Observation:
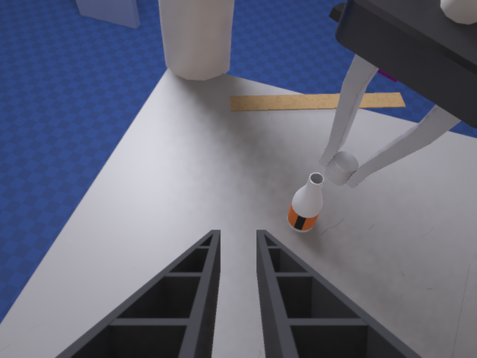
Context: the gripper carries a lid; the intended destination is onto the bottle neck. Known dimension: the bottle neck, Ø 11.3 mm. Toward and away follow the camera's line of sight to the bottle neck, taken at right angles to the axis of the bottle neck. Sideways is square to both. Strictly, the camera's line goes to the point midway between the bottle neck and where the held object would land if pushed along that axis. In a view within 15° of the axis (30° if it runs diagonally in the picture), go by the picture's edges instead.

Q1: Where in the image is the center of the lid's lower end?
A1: (335, 175)
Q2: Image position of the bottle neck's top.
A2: (316, 178)
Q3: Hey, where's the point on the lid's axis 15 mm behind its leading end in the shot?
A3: (345, 163)
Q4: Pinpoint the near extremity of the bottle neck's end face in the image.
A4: (314, 184)
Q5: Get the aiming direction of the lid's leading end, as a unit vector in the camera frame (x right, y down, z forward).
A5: [-0.27, 0.58, 0.77]
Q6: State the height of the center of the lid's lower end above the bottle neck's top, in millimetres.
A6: 12.8 mm
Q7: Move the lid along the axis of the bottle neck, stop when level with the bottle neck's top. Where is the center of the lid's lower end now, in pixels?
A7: (330, 185)
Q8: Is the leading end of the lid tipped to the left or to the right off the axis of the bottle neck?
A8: Left
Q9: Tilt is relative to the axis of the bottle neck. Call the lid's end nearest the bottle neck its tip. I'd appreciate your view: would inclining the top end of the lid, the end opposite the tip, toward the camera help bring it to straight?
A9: Yes
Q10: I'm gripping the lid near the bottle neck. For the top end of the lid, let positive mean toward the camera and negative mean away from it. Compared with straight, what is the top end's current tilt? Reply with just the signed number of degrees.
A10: -8
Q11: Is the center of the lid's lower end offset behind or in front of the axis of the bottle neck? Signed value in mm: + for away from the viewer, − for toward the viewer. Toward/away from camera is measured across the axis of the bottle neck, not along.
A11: -1.4
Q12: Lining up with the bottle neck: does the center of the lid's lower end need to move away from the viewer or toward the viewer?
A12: Away
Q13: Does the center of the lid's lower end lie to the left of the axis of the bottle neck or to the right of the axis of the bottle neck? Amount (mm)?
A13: Right, 11.2 mm
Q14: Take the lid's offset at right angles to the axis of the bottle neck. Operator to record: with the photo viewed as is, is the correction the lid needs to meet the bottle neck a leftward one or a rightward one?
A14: Leftward
